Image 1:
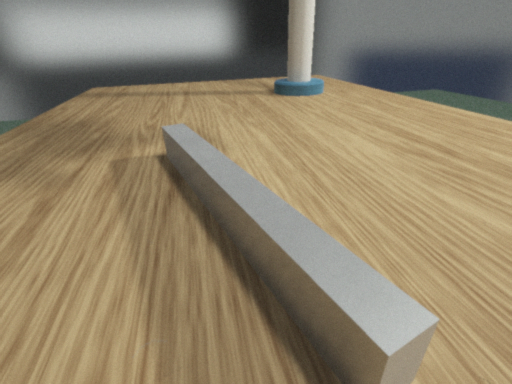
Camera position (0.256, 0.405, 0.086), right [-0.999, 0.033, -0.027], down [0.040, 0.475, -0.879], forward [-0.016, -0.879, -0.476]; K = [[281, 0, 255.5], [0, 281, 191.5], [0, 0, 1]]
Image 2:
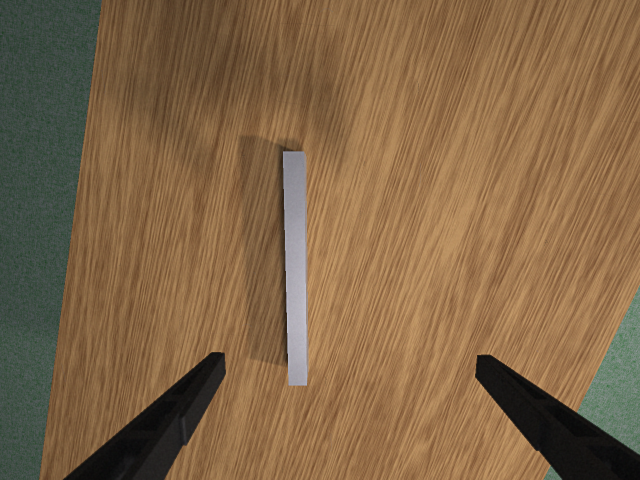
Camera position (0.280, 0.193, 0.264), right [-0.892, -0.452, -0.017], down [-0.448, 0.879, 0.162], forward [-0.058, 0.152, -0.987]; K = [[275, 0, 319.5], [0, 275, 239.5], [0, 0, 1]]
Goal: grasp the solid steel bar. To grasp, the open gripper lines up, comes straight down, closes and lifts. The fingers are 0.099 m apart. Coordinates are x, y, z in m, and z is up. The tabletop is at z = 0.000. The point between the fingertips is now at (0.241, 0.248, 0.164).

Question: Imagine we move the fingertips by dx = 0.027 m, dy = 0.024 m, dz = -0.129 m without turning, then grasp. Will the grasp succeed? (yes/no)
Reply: no

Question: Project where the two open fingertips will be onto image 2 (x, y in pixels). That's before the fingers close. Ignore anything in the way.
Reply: (239, 282) and (352, 282)

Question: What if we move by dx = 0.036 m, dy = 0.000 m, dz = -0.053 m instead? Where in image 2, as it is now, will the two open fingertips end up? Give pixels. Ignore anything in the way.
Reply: (202, 282) and (372, 283)

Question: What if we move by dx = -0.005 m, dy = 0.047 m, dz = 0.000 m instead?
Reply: (193, 457) and (426, 460)
